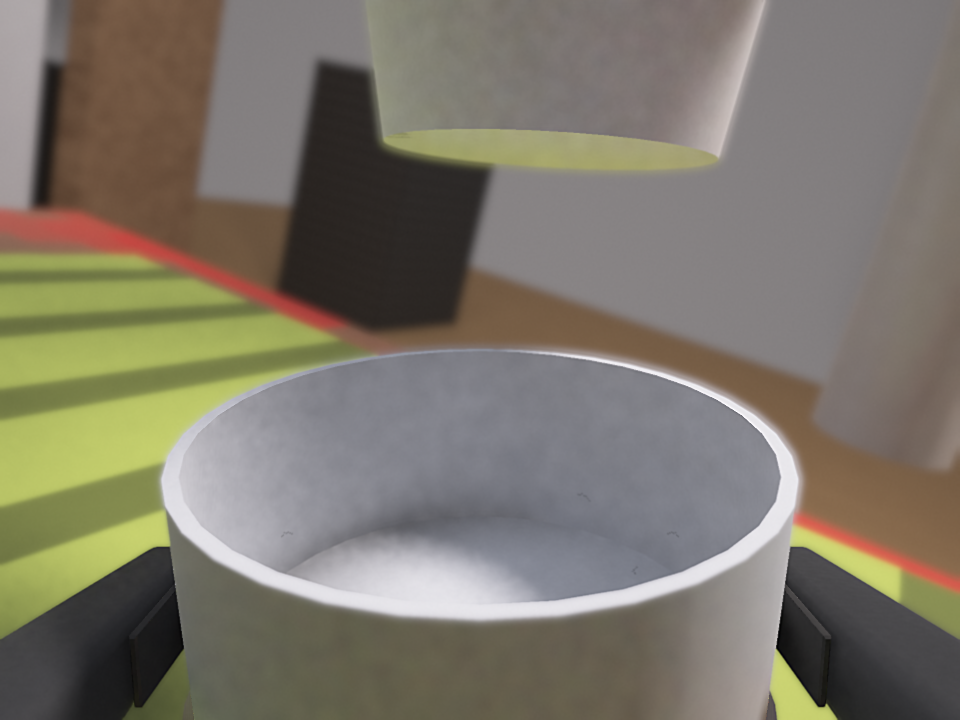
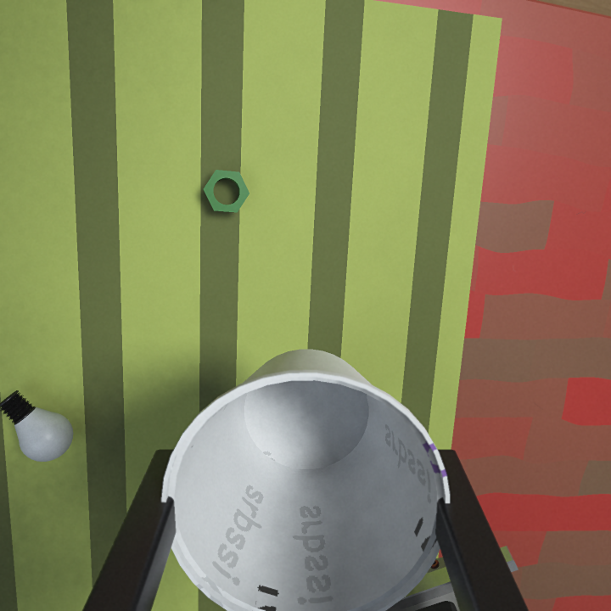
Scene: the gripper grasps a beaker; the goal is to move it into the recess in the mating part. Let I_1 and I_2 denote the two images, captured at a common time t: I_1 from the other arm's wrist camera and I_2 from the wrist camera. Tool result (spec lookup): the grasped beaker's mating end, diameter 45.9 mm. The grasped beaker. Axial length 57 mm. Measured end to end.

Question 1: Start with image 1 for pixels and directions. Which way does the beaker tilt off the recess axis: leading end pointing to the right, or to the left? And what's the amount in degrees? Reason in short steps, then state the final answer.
Leading end at (548, 153)
10 mm back along its center line: (553, 78)
If it were straight, that would be at (550, 77)
The difference has a component of 4.2 px to the right
At about 7.37 px/mm, that's 4.2 / 7.37 = 0.6 mm
Its back end leans asin(0.6 / 10) = 3° that way, so its leading end points to the left
So: 3 degrees left
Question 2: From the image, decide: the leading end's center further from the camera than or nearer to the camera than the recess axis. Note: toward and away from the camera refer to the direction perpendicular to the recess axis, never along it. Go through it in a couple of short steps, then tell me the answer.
Image 1: leading end at (548, 153), recess at (480, 433)
Image 2: leading end at (306, 411), recess at (333, 472)
Let g be the gap along the axis, d the offset away from image 1's camera, and s the offset to the right in image 1
s ≈ 7.0 mm
In image 1 it looks 38.8 mm out along the axis: 0.92 g + 0.39 d - 0.02 s = 38.8
In image 2 it looks -21.1 mm out along the axis: 0.64 g - 0.73 d - 0.24 s = -21.1
Solving: g = 22.6 mm, d = 46.4 mm
So: Further
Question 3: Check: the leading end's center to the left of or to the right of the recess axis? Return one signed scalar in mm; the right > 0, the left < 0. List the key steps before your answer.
Leading end at (548, 153), recess at (480, 433)
Gap along the axis ≈ 22.6 mm
Pushed straight in, it lands at (544, 311)
Its miss has a component of 58.5 px to the right
Scale that way ≈ 8.36 px/mm
Offset = 58.5 / 8.36 = 7.0 mm
So: 7.0
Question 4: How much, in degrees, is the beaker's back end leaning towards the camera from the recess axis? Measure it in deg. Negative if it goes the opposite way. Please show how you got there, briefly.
If it were straight, the beaker would be seen about 87° from end-on
It's seen about 96° from end-on
Its back end leans 96 - 87 = 9° further from the camera, so its leading end points nearer to the camera
So: -9
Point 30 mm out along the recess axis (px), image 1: (480, 85)
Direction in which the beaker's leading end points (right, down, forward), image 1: [-0.07, 0.98, 0.16]
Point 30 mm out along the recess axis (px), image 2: (337, 526)
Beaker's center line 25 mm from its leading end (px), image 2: (306, 445)
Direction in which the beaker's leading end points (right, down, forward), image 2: [0.01, -0.20, 0.98]
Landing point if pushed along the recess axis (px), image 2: (306, 379)
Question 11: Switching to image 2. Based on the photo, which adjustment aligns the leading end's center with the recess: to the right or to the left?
Right
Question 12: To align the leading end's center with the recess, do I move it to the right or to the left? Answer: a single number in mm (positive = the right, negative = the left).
9.3
